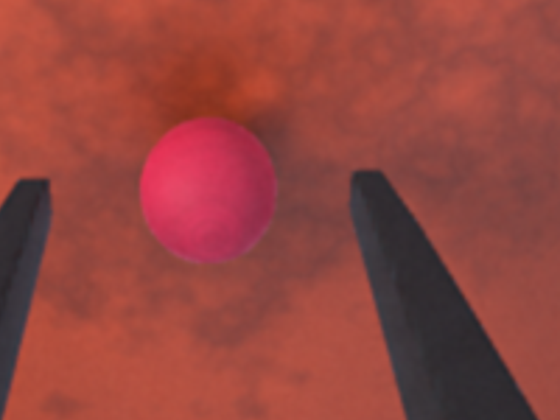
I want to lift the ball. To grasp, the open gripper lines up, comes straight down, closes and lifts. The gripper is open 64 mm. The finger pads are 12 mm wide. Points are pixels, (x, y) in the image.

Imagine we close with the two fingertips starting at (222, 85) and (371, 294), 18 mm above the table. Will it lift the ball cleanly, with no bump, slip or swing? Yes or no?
No
